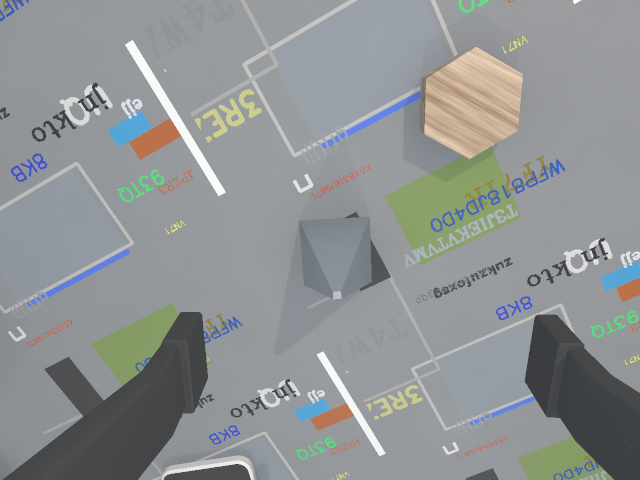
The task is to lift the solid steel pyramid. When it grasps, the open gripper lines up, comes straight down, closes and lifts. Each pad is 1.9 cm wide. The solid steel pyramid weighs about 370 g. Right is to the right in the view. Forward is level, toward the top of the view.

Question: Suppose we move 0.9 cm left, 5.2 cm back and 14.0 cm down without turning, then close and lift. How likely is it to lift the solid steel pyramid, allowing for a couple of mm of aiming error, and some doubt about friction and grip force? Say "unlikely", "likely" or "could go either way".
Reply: could go either way
